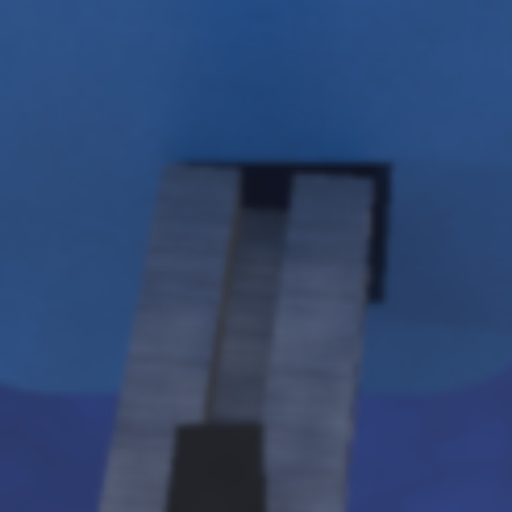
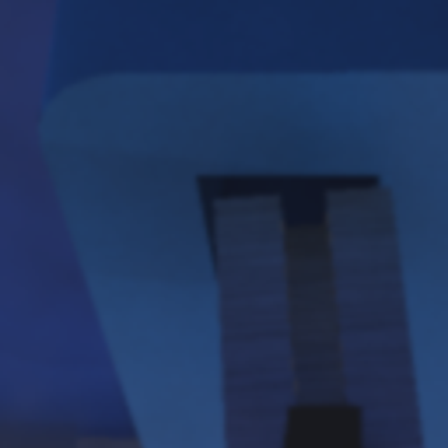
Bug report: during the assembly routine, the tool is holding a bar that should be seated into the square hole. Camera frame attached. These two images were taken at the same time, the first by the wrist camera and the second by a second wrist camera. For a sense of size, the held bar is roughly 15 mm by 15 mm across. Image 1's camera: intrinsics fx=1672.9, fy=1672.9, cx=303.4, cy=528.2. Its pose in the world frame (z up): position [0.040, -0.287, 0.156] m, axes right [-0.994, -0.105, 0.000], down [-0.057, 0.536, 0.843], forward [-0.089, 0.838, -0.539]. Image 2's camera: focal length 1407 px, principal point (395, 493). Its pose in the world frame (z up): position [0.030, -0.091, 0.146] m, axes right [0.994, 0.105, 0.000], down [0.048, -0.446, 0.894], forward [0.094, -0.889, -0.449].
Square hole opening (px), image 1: (285, 236)
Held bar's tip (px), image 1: (269, 239)
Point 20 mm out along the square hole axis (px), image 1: (284, 452)
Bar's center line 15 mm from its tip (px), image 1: (246, 405)
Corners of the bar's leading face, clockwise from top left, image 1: (162, 163), (372, 179), (366, 308), (176, 293)
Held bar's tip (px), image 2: (307, 250)
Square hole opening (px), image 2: (293, 231)
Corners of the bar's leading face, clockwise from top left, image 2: (214, 199), (391, 186), (391, 295), (232, 308)
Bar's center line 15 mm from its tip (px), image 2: (319, 389)
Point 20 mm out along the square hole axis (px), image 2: (285, 427)
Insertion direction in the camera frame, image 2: [0.00, -0.89, 0.45]
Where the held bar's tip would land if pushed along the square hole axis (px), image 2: (308, 238)
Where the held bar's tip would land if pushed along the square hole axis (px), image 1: (269, 226)
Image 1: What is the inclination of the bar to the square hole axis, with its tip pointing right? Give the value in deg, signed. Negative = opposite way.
5.6
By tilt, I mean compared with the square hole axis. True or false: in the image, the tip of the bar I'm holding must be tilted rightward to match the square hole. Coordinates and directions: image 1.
False
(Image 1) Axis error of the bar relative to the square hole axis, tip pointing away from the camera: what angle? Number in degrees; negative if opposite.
-3.1
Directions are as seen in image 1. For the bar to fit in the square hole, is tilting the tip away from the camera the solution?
Yes
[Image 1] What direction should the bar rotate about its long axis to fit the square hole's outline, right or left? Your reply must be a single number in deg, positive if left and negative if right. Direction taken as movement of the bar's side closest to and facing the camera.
0.2
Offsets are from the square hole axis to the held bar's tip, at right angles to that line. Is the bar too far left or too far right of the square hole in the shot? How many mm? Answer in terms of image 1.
Left, 1.2 mm
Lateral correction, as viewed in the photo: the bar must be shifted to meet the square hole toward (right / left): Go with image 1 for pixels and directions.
Right
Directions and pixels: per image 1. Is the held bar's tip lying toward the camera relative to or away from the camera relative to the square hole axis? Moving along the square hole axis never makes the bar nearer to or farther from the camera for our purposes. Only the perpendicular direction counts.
Toward
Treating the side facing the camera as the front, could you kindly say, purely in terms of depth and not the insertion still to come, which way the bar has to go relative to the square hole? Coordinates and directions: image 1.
Toward the back
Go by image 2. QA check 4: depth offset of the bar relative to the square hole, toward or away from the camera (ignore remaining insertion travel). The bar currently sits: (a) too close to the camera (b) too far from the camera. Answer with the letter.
b
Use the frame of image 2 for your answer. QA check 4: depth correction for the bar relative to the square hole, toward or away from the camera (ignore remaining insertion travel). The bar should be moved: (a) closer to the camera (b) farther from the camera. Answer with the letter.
a
